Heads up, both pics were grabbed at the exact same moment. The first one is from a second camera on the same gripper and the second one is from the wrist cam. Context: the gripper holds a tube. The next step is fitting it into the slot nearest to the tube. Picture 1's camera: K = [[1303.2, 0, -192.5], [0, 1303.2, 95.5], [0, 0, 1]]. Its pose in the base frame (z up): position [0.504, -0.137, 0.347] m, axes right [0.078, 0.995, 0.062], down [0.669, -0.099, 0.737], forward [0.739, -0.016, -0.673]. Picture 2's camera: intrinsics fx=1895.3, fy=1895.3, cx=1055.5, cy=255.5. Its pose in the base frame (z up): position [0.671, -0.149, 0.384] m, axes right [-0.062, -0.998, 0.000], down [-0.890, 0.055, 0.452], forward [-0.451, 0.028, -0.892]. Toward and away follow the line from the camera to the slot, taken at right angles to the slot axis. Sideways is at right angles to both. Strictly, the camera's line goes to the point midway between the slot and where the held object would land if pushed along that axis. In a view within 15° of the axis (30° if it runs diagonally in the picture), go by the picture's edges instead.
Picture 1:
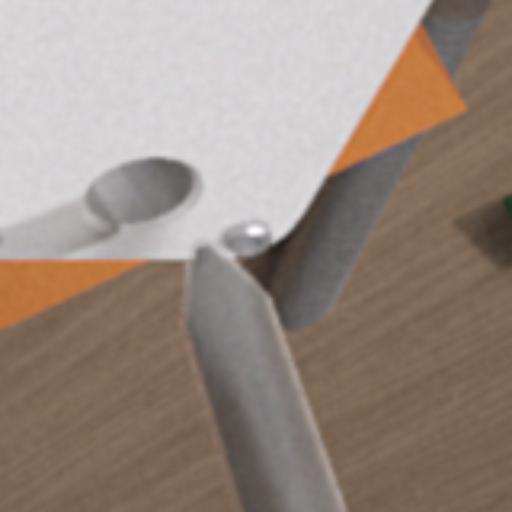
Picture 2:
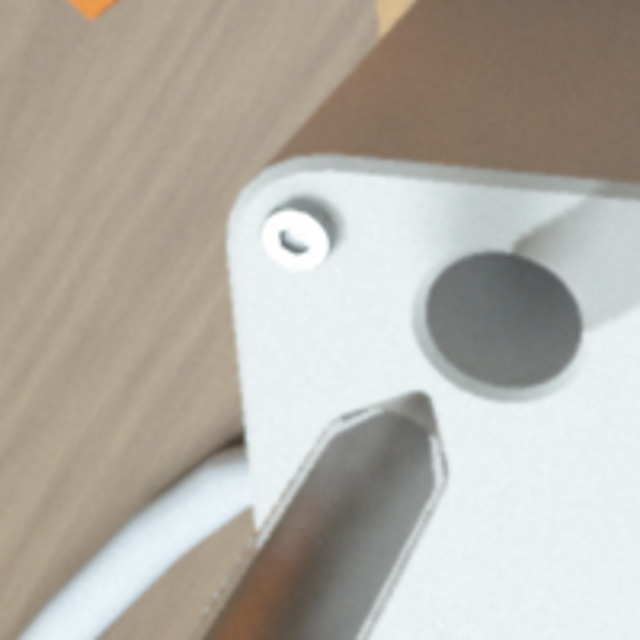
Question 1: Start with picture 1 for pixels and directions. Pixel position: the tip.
(202, 243)
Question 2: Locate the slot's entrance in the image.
(141, 196)
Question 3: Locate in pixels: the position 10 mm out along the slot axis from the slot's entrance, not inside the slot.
(165, 280)
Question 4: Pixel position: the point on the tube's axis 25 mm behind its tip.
(282, 490)
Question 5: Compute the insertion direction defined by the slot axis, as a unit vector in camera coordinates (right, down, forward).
[-0.06, -0.74, 0.67]
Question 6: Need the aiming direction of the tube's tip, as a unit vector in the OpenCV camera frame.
[-0.06, -0.74, 0.67]
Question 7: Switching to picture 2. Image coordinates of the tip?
(417, 403)
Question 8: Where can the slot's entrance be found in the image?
(501, 326)
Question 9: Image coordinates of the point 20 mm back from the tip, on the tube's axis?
(312, 586)
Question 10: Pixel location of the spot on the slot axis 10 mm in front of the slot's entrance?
(461, 401)
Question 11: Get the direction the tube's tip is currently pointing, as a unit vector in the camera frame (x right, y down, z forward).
[0.00, -0.45, 0.89]
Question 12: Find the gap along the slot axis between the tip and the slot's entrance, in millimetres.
7.3 mm
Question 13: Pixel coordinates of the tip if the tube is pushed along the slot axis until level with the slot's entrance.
(449, 348)
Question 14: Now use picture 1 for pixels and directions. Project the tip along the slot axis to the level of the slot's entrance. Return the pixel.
(182, 183)
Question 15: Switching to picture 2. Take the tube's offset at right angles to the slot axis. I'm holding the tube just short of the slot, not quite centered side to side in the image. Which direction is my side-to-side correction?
Rightward.
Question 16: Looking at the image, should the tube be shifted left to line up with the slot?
No
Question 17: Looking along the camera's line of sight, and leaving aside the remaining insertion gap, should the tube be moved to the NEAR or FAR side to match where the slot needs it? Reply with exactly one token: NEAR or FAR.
NEAR
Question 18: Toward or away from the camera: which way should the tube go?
Toward the camera
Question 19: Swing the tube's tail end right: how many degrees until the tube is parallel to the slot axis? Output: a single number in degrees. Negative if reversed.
0
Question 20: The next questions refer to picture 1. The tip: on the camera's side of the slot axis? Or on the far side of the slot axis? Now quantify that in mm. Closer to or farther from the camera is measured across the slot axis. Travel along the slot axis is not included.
Camera's side, 0.3 mm
